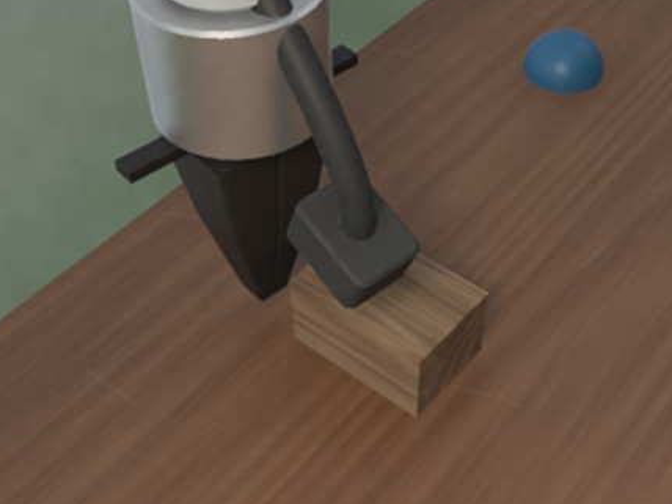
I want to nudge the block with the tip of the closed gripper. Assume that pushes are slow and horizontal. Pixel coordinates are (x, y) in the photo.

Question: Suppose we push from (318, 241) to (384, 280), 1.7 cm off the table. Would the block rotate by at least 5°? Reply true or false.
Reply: true
